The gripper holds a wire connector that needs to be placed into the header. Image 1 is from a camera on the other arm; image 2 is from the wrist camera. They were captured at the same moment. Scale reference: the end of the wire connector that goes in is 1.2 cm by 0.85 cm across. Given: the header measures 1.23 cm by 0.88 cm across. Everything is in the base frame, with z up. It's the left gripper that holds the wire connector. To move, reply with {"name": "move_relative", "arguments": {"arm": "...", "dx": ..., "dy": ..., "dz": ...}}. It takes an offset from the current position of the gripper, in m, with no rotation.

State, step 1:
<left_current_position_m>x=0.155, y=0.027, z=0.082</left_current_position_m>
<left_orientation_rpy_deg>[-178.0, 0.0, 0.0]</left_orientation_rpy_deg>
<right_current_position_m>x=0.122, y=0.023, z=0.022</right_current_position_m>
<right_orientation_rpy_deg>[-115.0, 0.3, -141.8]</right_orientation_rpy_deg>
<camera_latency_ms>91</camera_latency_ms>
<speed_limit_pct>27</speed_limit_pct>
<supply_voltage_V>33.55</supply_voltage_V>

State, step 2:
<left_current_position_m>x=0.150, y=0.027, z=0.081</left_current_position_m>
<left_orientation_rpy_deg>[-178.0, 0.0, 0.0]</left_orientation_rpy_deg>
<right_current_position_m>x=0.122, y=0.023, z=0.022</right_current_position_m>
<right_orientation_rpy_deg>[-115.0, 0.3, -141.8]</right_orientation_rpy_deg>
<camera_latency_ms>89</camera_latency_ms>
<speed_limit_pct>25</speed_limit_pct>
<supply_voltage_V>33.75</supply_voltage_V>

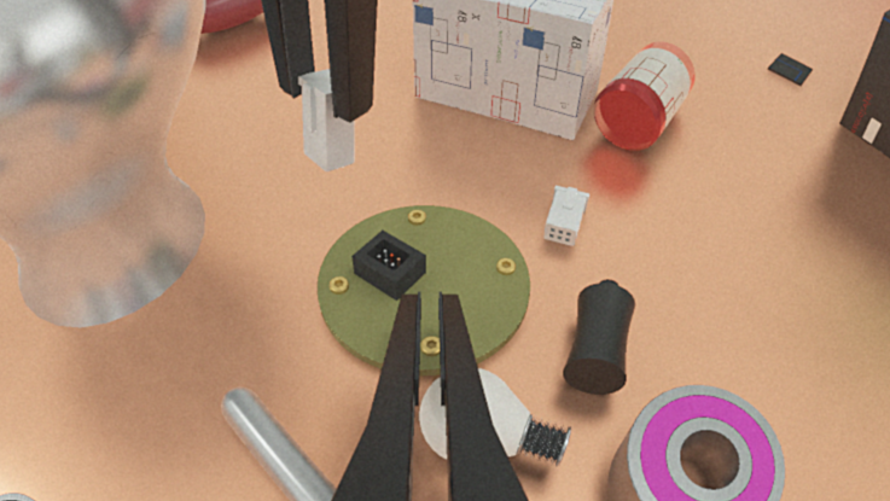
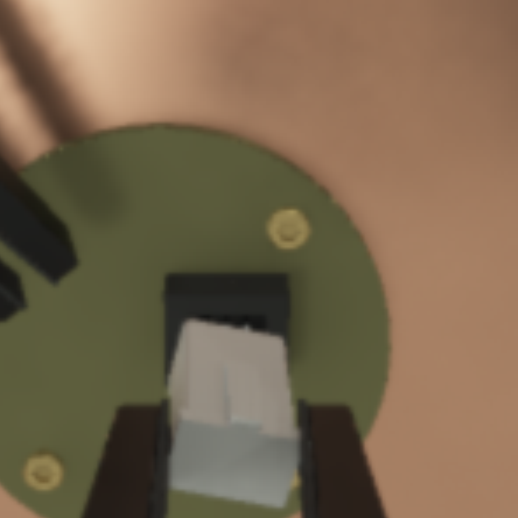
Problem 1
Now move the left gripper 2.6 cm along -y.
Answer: {"name": "move_relative", "arguments": {"arm": "left", "dx": 0.000, "dy": -0.026, "dz": 0.000}}
